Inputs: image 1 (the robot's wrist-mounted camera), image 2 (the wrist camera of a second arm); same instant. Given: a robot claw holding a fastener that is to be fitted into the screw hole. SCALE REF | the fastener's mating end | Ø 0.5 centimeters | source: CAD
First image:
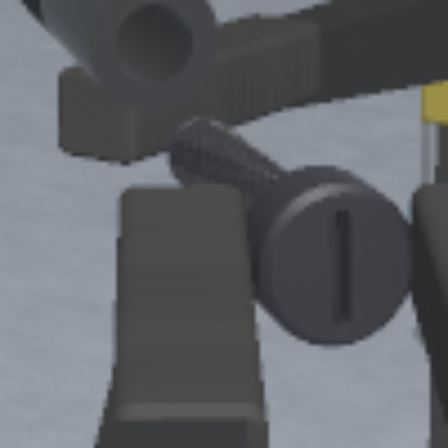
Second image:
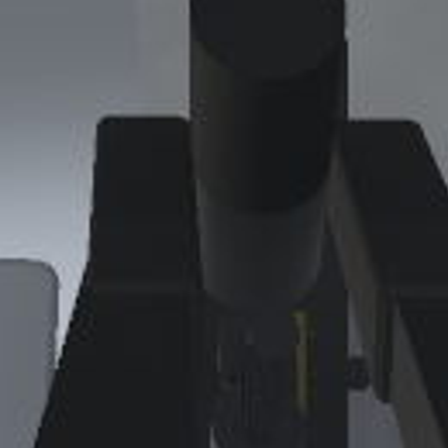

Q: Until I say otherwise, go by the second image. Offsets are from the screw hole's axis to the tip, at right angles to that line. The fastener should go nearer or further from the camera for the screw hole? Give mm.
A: Nearer, 2.8 mm.

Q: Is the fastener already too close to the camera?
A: No

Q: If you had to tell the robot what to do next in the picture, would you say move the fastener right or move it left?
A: I'd say move it left.

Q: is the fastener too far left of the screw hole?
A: no

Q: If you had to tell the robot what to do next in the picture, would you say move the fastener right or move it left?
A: I'd say move it left.

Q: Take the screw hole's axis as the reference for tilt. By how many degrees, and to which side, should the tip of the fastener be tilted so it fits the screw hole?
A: 2° to the left
